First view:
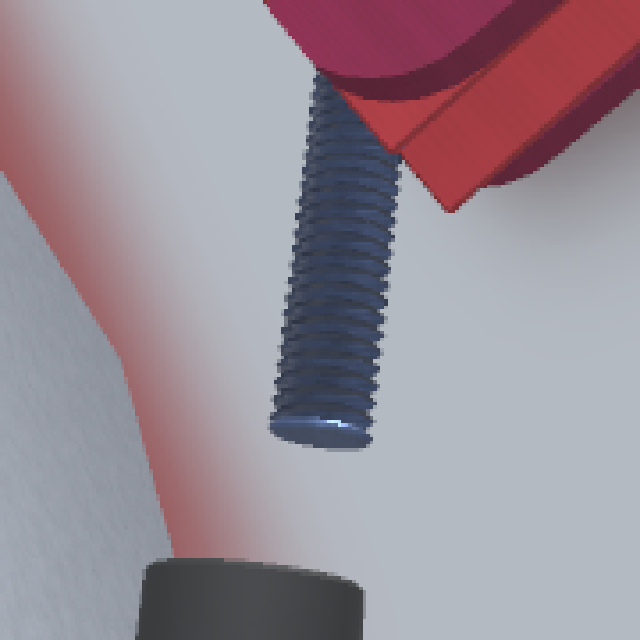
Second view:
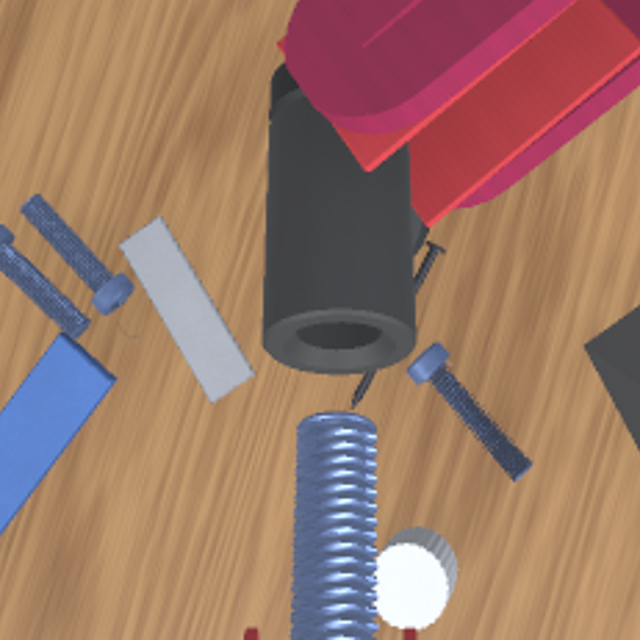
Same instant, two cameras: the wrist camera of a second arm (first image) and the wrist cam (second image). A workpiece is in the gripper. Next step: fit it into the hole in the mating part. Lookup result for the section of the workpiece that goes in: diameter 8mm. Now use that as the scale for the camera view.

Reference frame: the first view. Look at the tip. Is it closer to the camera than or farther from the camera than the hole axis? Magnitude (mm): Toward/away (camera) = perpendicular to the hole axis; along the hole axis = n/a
1.6 mm closer
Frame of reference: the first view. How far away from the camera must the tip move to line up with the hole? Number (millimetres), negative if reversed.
1.6
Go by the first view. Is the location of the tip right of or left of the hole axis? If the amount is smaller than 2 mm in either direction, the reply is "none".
right
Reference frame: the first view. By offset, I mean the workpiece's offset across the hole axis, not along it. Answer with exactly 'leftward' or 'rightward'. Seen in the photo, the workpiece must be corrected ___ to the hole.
leftward
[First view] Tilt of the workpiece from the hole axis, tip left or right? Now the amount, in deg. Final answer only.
2 degrees left
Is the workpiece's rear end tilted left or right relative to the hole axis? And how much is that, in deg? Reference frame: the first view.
2 degrees right
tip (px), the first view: x=320, y=438
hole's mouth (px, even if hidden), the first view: x=255, y=576
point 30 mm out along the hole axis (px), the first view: x=294, y=177
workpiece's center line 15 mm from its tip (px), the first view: x=343, y=241
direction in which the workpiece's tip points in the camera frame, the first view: [-0.13, 0.86, -0.49]
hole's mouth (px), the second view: x=339, y=346
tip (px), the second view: x=336, y=426
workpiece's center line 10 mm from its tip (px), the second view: x=335, y=534
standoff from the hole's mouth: 9.8 mm
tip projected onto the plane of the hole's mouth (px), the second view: x=336, y=329
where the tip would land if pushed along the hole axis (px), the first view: x=307, y=579
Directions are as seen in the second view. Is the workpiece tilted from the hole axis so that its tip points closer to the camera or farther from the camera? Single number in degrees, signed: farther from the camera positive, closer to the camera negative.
2
